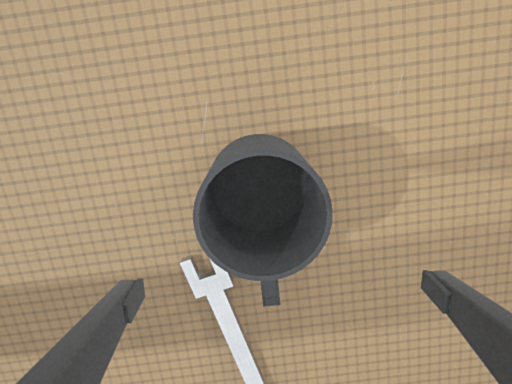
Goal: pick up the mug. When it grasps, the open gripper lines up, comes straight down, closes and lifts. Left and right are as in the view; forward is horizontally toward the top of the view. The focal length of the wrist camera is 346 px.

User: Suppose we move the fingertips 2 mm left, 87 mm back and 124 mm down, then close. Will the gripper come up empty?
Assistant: Yes.
